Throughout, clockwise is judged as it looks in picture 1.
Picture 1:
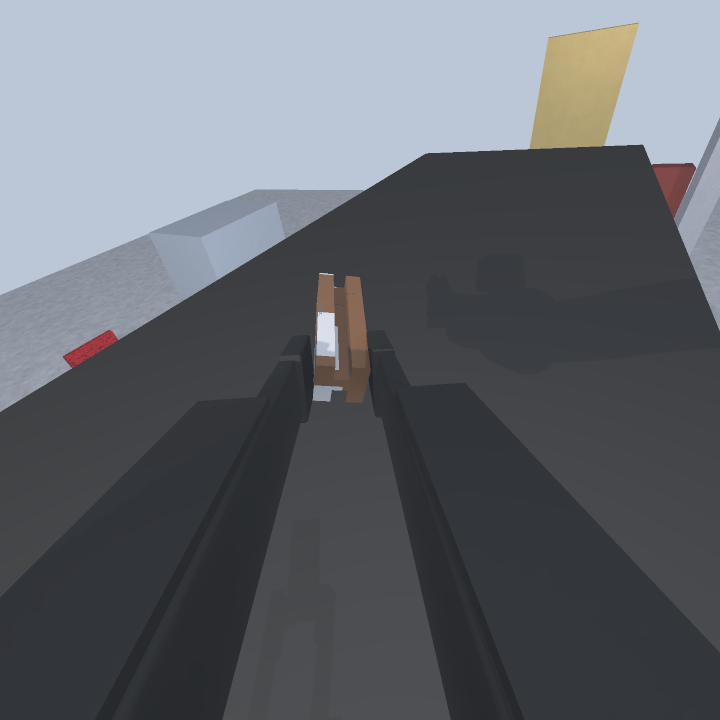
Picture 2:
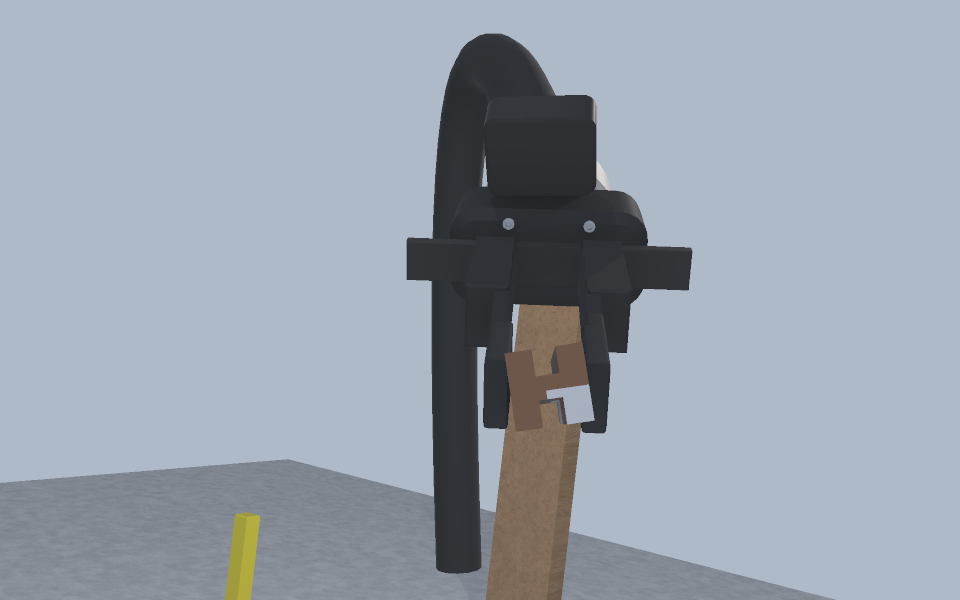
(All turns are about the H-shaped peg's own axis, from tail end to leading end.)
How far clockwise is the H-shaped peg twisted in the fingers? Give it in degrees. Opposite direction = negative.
11
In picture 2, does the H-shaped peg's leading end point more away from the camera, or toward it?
toward
